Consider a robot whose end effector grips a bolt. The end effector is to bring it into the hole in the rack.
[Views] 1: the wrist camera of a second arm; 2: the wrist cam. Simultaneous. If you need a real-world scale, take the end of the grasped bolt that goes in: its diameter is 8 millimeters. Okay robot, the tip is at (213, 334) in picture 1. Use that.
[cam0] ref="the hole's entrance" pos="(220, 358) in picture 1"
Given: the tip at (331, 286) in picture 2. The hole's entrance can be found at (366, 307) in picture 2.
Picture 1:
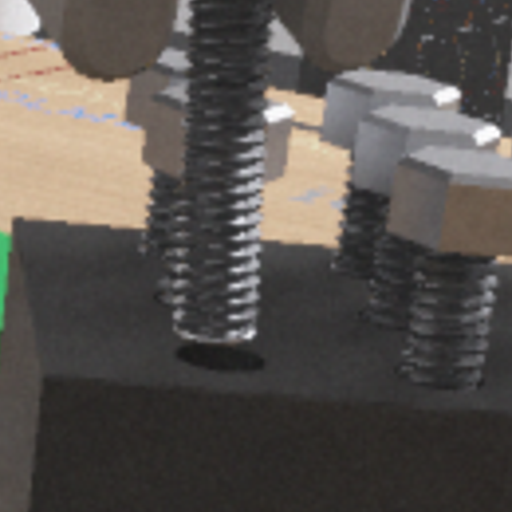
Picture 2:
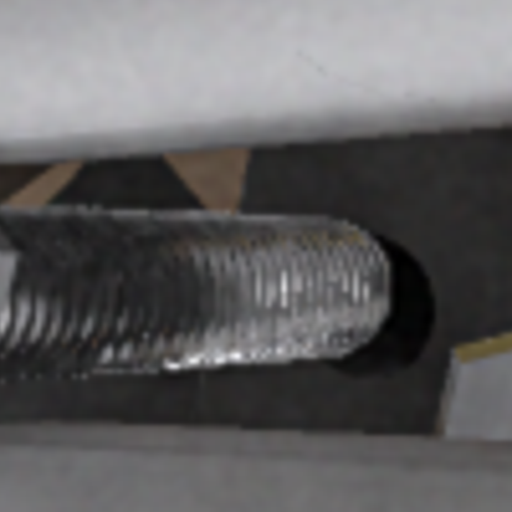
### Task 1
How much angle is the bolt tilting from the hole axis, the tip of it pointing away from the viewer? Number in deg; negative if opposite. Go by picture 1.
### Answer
+2
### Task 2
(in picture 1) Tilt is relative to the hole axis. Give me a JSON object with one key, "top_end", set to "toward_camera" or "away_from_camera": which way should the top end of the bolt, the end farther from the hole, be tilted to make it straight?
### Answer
{"top_end": "away_from_camera"}
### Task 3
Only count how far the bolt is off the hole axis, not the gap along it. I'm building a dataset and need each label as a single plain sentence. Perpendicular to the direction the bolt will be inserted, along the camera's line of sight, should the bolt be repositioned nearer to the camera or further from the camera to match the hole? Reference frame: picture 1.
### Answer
It should be repositioned further from the camera.
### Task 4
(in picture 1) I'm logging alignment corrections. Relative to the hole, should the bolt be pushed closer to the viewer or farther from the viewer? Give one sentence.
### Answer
It should be pushed farther from the viewer.
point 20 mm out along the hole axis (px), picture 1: (247, 146)
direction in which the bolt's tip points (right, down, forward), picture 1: [-0.05, 0.93, 0.37]
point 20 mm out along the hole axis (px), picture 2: (207, 343)
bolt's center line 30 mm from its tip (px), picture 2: (62, 292)
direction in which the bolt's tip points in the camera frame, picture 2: [0.50, 0.00, 0.87]
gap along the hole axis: 0.27 cm
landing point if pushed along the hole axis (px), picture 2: (350, 282)
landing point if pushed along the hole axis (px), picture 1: (210, 361)
